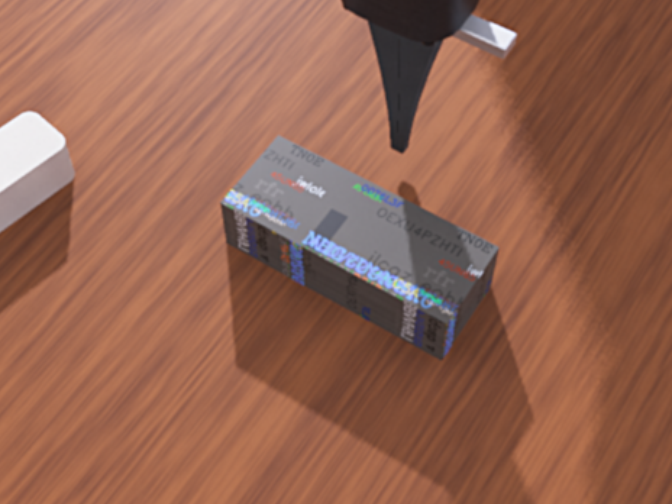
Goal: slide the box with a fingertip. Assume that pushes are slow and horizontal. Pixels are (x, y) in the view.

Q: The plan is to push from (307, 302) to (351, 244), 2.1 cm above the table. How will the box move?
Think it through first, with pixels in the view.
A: In the view, it goes mostly up.
The center of mass is at (357, 244). Projected to the push's height, it's at (358, 236).
The push's line passes through the center of mass.
Pushing up, through the center of mass, slides it with almost no turn.
Answer: It slides along with almost no turn.
